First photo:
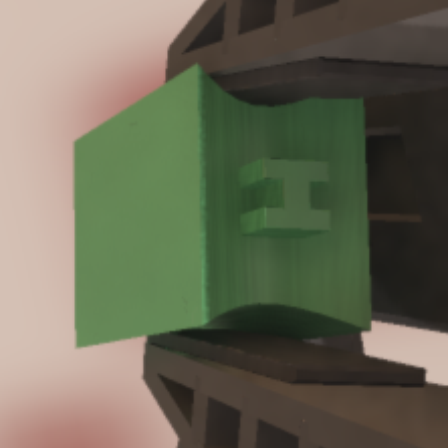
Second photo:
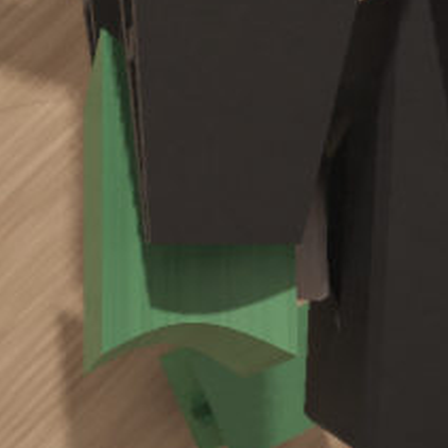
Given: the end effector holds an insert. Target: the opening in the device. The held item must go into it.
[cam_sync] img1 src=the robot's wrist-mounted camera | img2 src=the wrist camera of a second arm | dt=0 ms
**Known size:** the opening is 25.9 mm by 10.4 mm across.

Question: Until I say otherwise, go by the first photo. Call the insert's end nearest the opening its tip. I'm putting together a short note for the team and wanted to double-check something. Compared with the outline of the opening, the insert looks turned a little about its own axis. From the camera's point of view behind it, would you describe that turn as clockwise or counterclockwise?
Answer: Counterclockwise
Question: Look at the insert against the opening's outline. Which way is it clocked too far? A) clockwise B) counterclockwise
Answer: B
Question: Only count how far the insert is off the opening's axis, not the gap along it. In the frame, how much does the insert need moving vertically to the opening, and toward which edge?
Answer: 7.9 mm, toward the top edge
